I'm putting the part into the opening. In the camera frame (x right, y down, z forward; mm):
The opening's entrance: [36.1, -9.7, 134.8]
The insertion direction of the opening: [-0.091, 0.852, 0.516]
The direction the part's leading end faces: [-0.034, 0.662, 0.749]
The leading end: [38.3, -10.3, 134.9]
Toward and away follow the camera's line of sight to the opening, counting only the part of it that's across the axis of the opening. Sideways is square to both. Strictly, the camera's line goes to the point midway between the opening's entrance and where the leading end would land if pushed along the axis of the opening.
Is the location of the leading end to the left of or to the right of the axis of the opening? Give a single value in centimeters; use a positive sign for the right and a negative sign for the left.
0.19

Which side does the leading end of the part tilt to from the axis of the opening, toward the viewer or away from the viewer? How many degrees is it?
away, 17 degrees

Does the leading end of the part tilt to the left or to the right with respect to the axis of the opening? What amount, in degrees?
left, 3 degrees

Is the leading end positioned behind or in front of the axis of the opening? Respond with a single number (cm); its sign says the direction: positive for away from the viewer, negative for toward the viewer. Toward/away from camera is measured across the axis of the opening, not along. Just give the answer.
0.11
